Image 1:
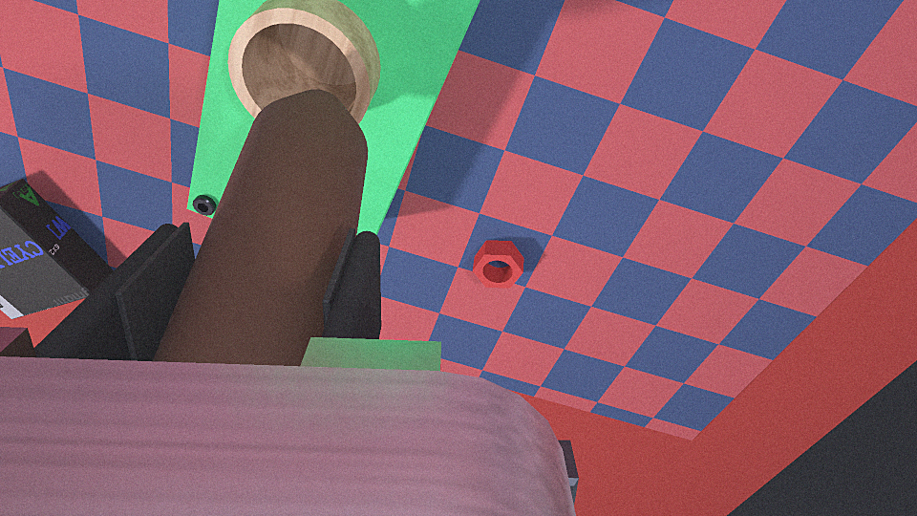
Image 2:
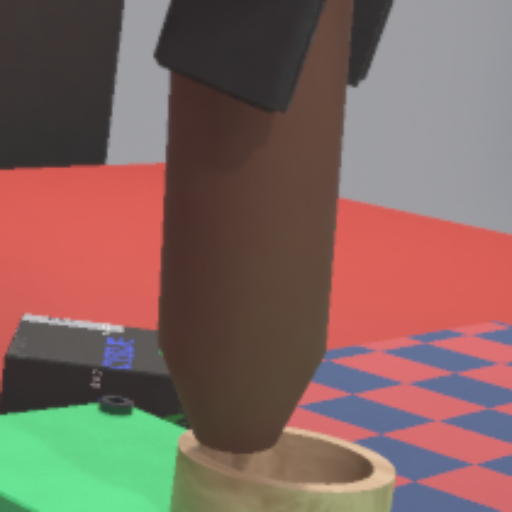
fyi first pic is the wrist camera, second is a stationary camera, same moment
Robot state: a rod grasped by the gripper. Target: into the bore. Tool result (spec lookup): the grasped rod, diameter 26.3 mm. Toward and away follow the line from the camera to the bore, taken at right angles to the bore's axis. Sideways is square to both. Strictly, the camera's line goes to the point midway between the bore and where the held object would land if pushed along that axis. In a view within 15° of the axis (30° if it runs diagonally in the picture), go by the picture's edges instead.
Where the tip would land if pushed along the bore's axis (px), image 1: [321, 109]
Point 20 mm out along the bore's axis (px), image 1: [271, 121]
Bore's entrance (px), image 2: [285, 455]
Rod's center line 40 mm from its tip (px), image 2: [250, 195]
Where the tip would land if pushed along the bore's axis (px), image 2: [233, 451]
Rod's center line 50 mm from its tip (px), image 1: [282, 247]
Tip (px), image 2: [235, 436]
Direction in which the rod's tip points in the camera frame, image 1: [-0.03, -0.67, 0.75]
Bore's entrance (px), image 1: [299, 81]
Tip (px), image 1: [318, 114]
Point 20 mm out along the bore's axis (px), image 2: [302, 334]
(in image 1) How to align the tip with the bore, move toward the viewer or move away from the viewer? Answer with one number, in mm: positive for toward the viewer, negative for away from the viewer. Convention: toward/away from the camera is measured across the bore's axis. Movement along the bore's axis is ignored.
3.1
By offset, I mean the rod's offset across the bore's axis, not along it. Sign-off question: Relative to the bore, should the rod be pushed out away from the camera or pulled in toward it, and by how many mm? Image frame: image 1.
In toward the camera, 3.1 mm
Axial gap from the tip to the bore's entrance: 2.4 mm
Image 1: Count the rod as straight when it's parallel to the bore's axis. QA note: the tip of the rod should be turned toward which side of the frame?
Right
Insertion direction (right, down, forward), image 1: [0.11, -0.65, 0.75]
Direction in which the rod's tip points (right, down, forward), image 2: [-0.02, 0.96, 0.28]
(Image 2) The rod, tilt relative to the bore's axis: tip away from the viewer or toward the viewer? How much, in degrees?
Away, 8 degrees
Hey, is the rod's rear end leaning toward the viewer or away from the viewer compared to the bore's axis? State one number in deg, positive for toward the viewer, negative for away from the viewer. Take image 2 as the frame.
8
